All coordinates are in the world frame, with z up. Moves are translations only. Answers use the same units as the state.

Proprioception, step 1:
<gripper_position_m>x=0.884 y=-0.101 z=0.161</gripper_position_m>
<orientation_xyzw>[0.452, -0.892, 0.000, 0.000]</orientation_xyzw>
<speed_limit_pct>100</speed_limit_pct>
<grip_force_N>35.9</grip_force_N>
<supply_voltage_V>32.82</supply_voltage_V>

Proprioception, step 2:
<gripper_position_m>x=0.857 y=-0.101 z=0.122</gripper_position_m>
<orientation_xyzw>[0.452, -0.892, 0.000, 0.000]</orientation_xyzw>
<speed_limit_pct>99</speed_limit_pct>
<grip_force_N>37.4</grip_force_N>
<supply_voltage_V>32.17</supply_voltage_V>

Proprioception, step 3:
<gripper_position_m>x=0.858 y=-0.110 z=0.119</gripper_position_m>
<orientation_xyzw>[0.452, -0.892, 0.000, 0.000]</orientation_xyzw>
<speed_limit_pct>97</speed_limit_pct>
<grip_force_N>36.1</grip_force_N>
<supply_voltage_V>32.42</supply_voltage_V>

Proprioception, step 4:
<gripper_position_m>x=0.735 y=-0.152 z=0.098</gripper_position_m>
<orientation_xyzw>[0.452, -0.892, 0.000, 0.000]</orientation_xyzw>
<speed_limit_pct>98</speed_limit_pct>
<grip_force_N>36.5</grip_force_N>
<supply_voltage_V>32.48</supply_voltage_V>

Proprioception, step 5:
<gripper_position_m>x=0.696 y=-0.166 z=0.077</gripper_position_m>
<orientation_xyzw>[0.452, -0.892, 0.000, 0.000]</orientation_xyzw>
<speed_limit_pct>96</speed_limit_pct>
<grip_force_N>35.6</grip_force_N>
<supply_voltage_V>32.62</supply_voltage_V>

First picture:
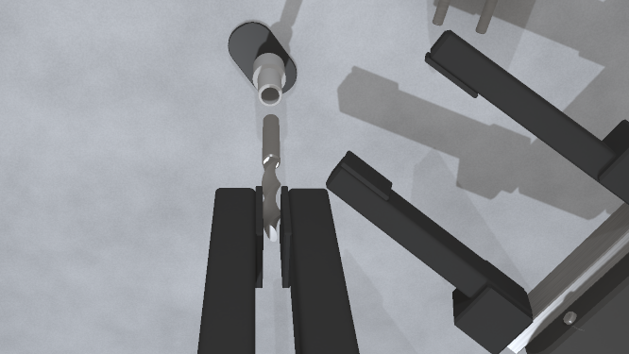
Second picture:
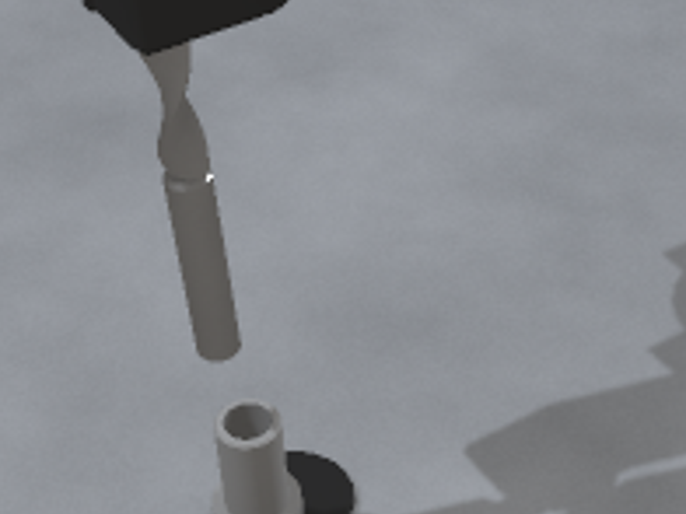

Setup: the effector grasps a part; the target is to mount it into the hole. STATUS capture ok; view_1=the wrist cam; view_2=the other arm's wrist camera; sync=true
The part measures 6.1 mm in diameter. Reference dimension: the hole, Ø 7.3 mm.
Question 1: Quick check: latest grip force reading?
35.6 N

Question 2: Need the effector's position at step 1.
x=0.884 y=-0.101 z=0.161

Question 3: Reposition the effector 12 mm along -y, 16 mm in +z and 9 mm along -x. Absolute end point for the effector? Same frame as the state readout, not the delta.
x=0.687 y=-0.178 z=0.093
